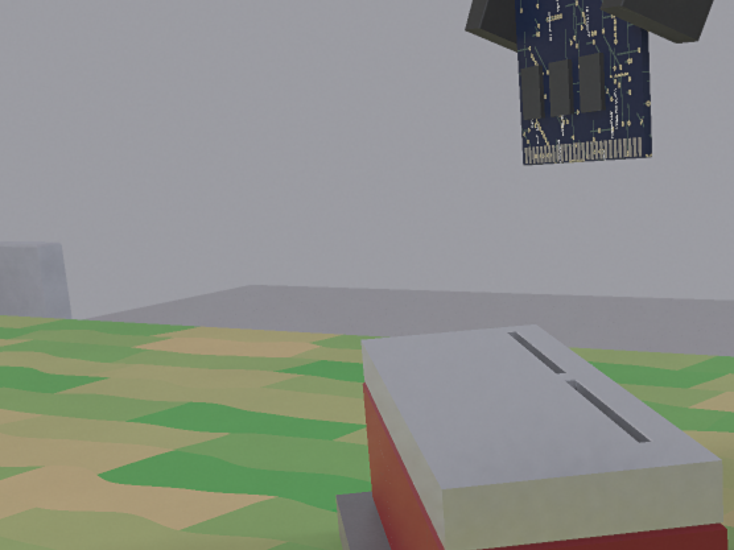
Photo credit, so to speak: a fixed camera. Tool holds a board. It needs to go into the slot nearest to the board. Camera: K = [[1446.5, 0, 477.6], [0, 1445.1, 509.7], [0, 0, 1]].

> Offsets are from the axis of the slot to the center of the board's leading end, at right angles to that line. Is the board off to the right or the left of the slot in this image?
The right
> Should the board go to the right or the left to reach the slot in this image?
The left
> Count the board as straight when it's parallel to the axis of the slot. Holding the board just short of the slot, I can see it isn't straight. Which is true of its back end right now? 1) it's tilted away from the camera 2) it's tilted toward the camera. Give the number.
1
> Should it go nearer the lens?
No
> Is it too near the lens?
Yes
